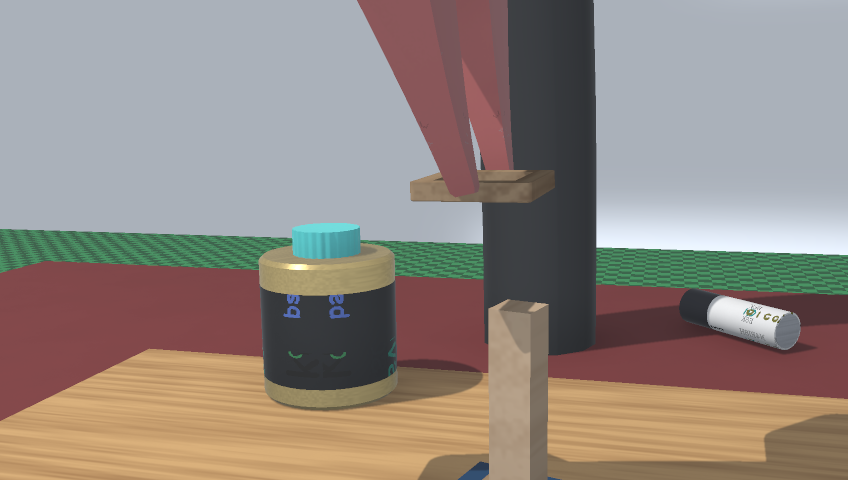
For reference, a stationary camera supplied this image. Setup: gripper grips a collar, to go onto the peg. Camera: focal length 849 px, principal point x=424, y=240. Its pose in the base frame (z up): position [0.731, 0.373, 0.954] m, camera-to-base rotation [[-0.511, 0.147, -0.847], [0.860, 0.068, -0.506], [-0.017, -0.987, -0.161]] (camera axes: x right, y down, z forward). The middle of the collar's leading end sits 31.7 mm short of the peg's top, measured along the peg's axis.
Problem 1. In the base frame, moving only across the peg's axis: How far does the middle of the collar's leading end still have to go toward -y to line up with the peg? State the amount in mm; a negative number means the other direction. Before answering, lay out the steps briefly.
Move to the right ≈ 8.9 mm, along [-0.43, 0.90, 0.00]
Move away from the viewer ≈ 5.7 mm, along [-0.90, -0.43, 0.00]
y: 8.9 × 0.9 + 5.7 × -0.43 = 5.6 mm
=> -5.6

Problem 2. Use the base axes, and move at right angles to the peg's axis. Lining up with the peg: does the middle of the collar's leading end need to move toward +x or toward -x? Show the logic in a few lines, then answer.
Move to the right ≈ 8.9 mm, along [-0.43, 0.90, 0.00]
Move away from the viewer ≈ 5.7 mm, along [-0.90, -0.43, 0.00]
x: 8.9 × -0.43 + 5.7 × -0.9 = -9.0 mm
=> -x

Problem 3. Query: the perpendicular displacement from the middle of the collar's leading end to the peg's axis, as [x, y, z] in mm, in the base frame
[-9.0, 5.6, 0.0]

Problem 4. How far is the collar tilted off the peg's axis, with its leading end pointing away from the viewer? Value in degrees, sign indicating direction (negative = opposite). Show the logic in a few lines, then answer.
If it were straight, the collar would be seen about 84° from end-on
It's seen about 83° from end-on
Its back end leans 84 - 83 = 1° toward the viewer, so its leading end points away from the viewer
=> +1

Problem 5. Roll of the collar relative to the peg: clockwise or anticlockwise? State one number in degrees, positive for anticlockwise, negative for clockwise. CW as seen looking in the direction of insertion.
+11

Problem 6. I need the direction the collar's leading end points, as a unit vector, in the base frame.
[-0.02, 0.01, -1.00]

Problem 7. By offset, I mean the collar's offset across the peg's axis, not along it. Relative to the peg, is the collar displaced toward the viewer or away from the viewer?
Toward the viewer

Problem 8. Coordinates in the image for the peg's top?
x=518, y=306

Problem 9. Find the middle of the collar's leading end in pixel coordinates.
x=485, y=194

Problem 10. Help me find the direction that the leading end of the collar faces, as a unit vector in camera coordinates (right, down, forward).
[0.03, 0.98, 0.17]

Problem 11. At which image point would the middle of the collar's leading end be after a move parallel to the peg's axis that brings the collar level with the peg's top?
x=485, y=311

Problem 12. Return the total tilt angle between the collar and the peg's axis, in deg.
1 degree
